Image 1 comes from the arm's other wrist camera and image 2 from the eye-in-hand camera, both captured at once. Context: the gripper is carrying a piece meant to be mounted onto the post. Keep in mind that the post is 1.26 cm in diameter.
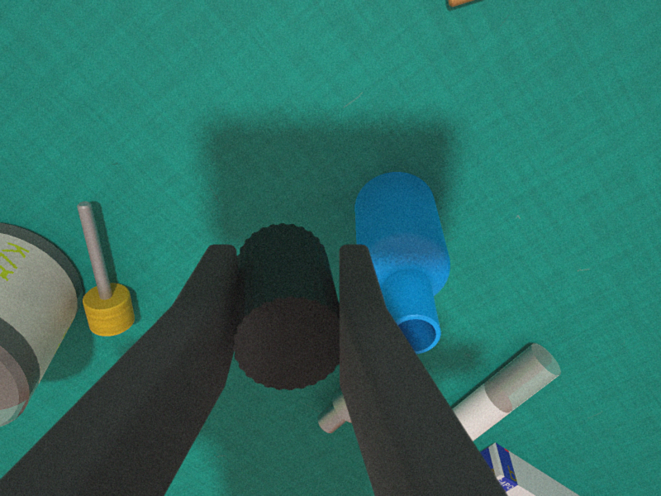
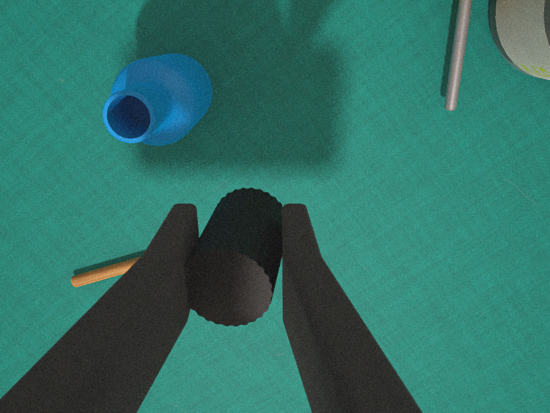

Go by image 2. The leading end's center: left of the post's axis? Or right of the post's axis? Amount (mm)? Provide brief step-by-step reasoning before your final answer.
Leading end at (251,221), post at (128,117)
Gap along the axis ≈ 5.5 mm
Pushed straight on, it lands at (252,214)
Its miss has a component of 117.8 px right
Scale that way ≈ 4.04 px/mm
Offset = 117.8 / 4.04 = 29.2 mm
So: Right, 29.2 mm
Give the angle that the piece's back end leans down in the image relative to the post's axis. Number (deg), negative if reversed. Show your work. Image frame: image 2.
Leading end at (251,221)
20 mm back along its center line: (234,267)
If it were straight, that would be at (245,256)
The difference has a component of 11.8 px down in the image
At about 4.36 px/mm, that's 11.8 / 4.36 = 2.7 mm
Its back end leans asin(2.7 / 20) = 8° that way, so its leading end points up in the image
So: 8
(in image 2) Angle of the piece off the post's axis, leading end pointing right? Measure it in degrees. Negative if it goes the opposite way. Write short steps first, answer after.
Leading end at (251,221)
20 mm back along its center line: (234,267)
If it were straight, that would be at (245,256)
The difference has a component of 12.3 px left
At about 4.79 px/mm, that's 12.3 / 4.79 = 2.6 mm
Its back end leans asin(2.6 / 20) = 7° that way, so its leading end points right
So: 7
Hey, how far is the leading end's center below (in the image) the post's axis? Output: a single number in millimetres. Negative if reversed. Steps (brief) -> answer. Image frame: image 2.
Leading end at (251,221), post at (128,117)
Gap along the axis ≈ 5.5 mm
Pushed straight on, it lands at (252,214)
Its miss has a component of 97.1 px down in the image
Scale that way ≈ 3.94 px/mm
Offset = 97.1 / 3.94 = 24.6 mm
So: 24.6
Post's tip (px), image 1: (413,335)
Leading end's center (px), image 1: (282,264)
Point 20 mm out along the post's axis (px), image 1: (423,402)
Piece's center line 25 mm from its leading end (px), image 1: (289,335)
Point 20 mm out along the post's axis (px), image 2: (100,133)
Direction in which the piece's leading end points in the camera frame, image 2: [0.13, -0.45, 0.88]
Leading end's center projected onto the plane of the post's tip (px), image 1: (284,249)
